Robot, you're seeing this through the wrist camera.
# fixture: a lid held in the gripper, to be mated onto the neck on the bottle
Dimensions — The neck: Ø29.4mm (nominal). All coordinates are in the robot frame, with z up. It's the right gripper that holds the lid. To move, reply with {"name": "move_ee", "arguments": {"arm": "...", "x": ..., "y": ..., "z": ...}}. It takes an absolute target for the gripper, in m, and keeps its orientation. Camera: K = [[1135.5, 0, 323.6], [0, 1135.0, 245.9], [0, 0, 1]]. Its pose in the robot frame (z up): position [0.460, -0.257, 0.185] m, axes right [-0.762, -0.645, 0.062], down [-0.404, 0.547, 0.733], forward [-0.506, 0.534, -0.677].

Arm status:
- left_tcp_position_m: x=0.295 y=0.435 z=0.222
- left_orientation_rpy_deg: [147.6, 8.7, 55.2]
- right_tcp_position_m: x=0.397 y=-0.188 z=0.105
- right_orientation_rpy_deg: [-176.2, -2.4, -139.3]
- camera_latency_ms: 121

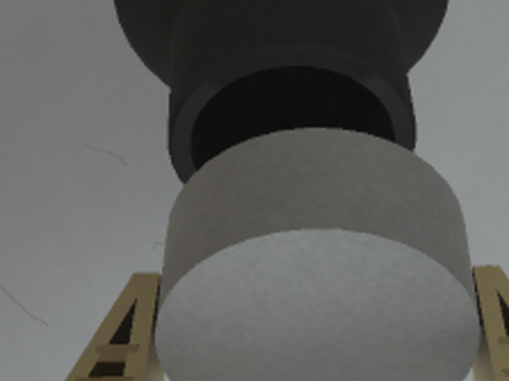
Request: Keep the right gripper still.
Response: {"name": "move_ee", "arguments": {"arm": "right", "x": 0.397, "y": -0.188, "z": 0.105}}
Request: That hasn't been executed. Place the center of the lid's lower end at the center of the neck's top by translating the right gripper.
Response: {"name": "move_ee", "arguments": {"arm": "right", "x": 0.400, "y": -0.188, "z": 0.092}}
